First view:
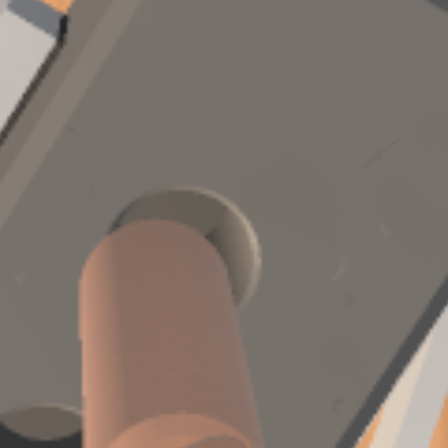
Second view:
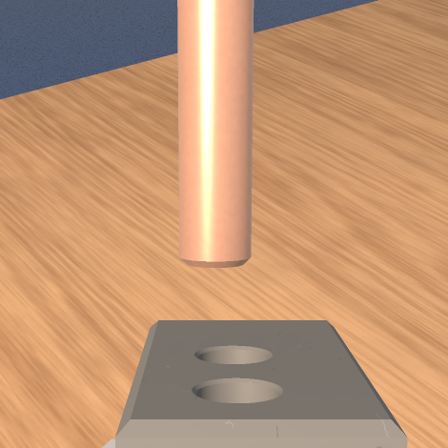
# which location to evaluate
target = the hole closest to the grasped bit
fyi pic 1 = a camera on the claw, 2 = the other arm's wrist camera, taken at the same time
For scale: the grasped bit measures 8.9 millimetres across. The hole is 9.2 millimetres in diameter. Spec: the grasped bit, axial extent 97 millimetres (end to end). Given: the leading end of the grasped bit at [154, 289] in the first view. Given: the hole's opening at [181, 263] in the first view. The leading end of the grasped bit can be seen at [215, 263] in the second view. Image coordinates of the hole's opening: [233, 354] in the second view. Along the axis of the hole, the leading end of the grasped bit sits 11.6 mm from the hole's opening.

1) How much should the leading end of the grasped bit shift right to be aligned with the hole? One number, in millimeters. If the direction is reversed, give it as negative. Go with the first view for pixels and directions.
+2.0
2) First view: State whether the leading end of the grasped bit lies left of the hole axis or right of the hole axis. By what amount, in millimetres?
Left, 2.0 mm
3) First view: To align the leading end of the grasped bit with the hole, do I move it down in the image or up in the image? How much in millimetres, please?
Down, 1.2 mm
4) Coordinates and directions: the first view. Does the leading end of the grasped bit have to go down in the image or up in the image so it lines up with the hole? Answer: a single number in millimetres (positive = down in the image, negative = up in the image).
+1.2
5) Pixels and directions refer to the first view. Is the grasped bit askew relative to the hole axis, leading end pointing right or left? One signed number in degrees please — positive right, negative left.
0
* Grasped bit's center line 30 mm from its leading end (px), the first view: [171, 429]
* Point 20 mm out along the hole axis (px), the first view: [193, 344]
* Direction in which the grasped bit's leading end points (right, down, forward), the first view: [-0.02, -0.25, 0.97]
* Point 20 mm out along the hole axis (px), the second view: [234, 195]
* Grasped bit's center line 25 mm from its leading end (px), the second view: [215, 53]
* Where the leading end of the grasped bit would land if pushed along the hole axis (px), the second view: [215, 354]
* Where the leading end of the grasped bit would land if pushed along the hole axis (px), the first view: [149, 244]
